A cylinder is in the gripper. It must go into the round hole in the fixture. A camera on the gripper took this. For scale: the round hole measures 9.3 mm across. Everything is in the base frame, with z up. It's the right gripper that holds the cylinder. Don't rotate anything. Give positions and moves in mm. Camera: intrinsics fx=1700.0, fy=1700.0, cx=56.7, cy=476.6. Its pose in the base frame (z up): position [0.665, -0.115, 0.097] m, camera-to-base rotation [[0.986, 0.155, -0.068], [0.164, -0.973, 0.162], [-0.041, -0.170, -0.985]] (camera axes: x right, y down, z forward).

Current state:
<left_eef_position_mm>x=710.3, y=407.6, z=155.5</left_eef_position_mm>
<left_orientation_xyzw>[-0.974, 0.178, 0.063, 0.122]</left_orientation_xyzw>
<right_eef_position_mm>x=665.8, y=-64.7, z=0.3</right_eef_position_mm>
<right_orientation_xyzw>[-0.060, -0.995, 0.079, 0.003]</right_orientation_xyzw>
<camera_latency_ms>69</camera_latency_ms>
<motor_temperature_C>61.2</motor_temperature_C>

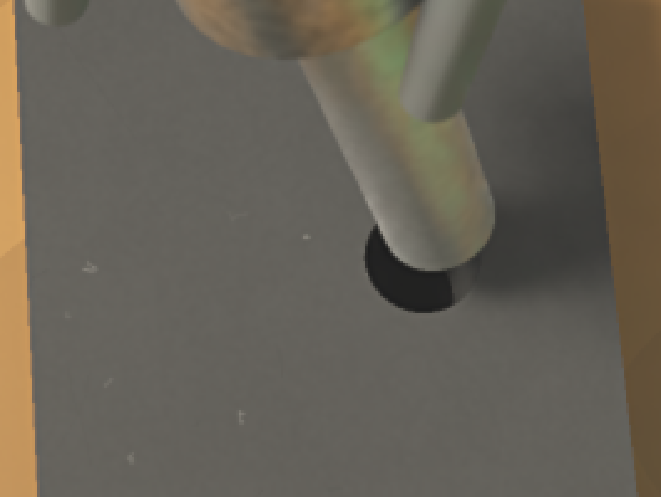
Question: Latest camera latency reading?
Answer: 69 ms
